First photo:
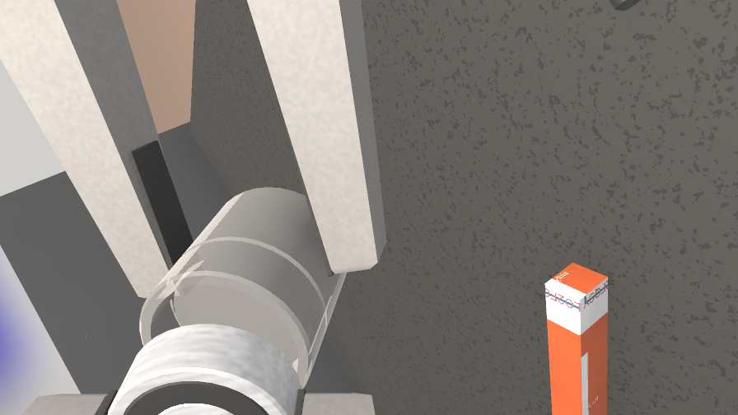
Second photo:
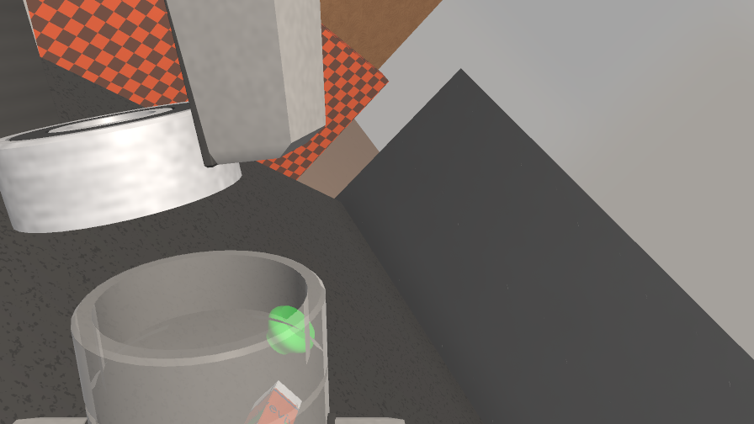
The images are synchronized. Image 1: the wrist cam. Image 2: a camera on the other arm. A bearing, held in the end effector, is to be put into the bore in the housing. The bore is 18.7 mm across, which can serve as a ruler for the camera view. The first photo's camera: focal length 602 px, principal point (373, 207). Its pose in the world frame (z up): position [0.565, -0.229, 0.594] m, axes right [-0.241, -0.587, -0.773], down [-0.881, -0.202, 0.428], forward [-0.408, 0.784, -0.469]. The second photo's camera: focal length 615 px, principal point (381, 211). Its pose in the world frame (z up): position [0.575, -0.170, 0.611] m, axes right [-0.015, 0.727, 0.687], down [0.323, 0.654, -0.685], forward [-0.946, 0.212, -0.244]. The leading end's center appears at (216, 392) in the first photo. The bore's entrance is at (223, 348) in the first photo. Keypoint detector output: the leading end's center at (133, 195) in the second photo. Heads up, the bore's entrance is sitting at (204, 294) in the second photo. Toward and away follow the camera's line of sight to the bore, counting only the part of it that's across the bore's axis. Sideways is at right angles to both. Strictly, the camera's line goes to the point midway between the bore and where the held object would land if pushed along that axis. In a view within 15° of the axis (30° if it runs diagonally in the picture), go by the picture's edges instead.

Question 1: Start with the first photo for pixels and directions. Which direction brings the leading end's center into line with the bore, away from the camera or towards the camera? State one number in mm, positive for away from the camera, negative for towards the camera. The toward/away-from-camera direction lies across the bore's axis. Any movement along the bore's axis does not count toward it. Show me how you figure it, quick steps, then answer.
The first photo: leading end at (216, 392), bore at (223, 348)
The second photo: leading end at (133, 195), bore at (204, 294)
Let g be the gap along the axis, d the offset away from the first photo's camera, and s the offset to the right in the first photo
s ≈ 1.6 mm
In the first photo it looks 4.1 mm out along the axis: 0.72 g + 0.69 d - 0.01 s = 4.1
In the second photo it looks -4.7 mm across the axis (right is positive): 0.87 d - 0.49 s = -4.7
Solving: g = 10.0 mm, d = -4.5 mm
Final answer: +4.5
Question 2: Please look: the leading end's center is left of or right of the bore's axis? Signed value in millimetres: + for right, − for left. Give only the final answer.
+1.6
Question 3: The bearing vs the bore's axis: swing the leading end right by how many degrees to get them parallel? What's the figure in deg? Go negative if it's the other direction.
+8
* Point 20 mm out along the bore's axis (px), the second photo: (180, 69)
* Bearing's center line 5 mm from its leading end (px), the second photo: (116, 135)
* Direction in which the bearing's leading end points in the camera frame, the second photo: [0.16, 0.95, 0.28]
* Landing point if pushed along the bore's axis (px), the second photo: (148, 305)
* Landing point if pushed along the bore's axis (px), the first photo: (249, 331)
